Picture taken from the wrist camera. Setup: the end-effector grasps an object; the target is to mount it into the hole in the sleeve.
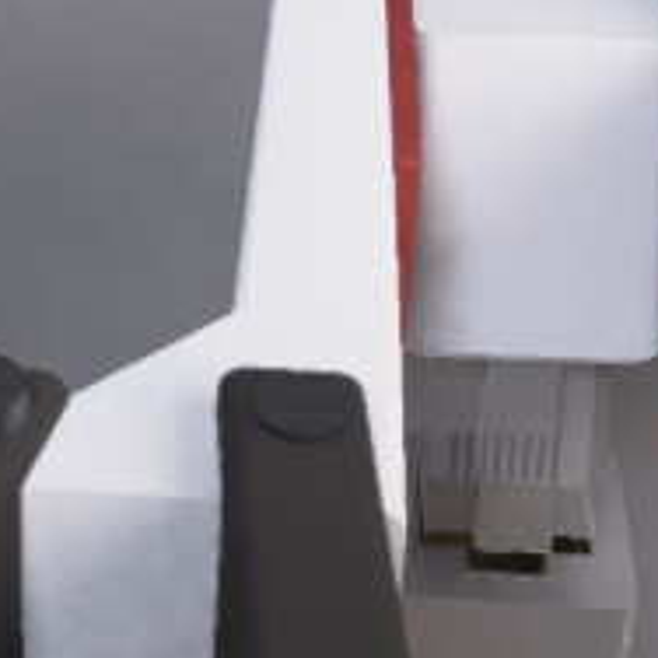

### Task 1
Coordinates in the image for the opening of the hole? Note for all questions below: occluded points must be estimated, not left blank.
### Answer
(502, 515)

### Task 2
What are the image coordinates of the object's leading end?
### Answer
(506, 510)

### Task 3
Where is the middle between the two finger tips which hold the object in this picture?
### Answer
(530, 60)

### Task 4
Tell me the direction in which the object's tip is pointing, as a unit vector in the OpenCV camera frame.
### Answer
[0.01, 0.93, 0.36]

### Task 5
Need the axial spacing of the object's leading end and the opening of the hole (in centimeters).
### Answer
0.3

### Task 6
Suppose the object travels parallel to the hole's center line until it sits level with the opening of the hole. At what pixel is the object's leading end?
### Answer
(502, 540)

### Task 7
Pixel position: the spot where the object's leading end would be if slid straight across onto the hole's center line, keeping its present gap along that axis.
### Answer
(506, 485)

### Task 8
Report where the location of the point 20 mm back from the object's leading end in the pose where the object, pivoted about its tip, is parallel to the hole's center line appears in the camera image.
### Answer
(538, 280)

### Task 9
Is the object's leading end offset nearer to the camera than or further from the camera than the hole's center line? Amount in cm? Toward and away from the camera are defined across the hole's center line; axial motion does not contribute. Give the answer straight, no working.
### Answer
0.3 cm nearer

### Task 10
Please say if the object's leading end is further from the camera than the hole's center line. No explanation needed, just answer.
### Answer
No

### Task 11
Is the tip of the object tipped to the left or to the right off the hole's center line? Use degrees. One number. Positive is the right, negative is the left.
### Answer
3

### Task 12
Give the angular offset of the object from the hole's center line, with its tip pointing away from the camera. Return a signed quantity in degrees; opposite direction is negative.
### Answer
-11

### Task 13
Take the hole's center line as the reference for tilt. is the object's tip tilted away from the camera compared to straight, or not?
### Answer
no
